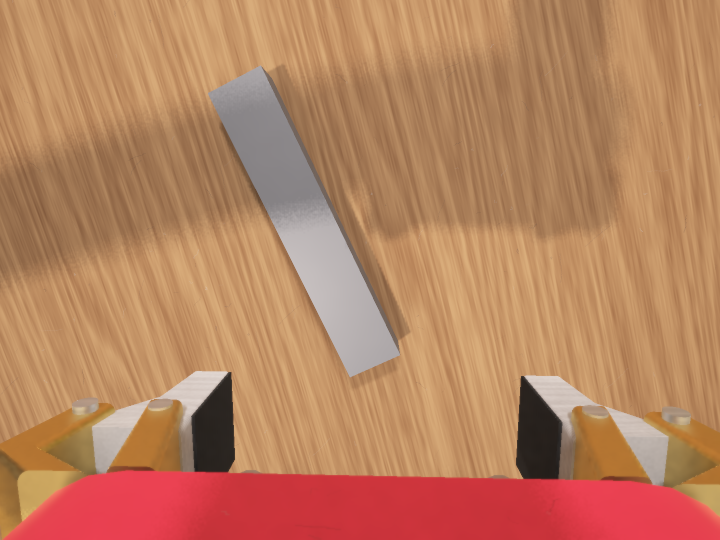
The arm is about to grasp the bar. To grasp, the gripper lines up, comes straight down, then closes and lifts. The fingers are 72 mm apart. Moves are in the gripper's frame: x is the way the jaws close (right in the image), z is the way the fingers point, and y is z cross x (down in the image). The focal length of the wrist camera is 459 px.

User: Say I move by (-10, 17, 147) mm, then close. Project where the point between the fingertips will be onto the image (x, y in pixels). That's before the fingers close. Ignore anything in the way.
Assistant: (357, 325)

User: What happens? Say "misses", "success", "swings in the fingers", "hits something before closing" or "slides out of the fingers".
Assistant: success
